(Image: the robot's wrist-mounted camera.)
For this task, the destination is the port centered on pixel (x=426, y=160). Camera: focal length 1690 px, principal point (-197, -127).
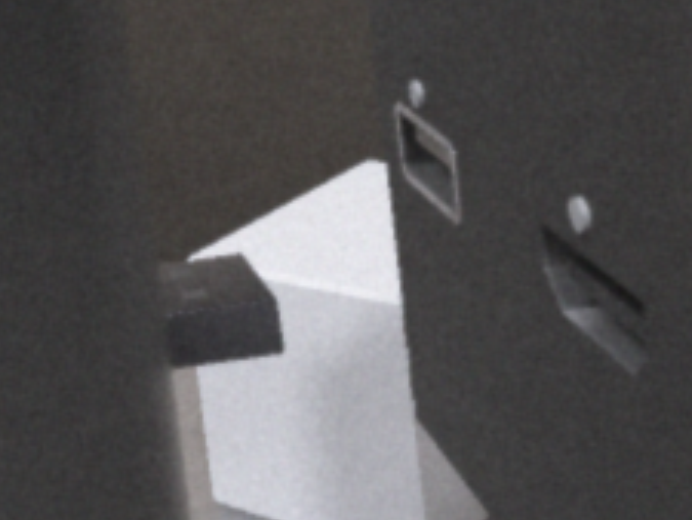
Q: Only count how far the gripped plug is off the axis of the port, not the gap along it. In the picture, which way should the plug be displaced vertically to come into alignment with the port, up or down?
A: Up

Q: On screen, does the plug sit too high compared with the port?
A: No

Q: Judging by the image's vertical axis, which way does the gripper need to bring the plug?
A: Up

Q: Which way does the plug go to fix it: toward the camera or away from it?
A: Toward the camera, 3 mm.
